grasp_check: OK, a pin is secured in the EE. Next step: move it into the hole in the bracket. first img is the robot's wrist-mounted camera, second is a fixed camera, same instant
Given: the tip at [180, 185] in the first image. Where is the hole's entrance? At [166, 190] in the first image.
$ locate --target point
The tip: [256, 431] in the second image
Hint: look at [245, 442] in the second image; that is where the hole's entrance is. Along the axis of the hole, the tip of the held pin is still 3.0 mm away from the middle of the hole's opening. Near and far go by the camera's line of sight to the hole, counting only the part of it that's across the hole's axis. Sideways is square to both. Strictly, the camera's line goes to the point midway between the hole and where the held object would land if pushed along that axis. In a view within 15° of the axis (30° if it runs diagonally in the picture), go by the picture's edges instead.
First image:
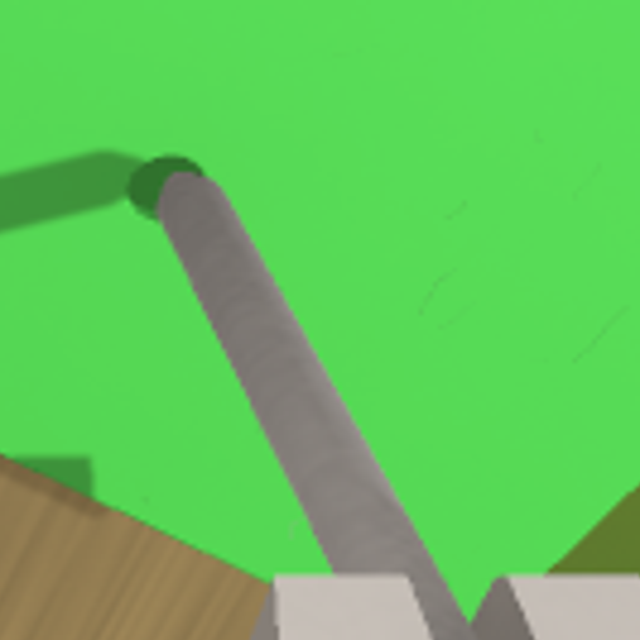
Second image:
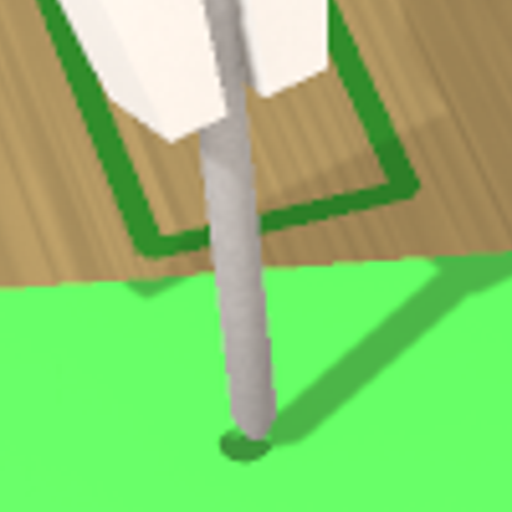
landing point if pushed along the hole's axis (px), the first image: [168, 162]
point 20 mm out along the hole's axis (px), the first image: [254, 360]

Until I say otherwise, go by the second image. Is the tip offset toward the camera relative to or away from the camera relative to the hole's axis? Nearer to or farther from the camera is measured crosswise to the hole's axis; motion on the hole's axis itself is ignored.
toward

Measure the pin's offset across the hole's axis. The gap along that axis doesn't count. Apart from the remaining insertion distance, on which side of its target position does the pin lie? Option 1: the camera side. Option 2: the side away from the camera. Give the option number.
1
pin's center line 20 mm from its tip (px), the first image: [273, 360]
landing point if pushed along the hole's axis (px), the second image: [258, 454]
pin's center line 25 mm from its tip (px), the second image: [235, 236]
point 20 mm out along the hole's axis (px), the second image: [228, 289]

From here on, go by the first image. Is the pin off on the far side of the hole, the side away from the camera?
No

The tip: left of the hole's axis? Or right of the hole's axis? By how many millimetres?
right, 1 mm

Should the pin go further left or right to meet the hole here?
left
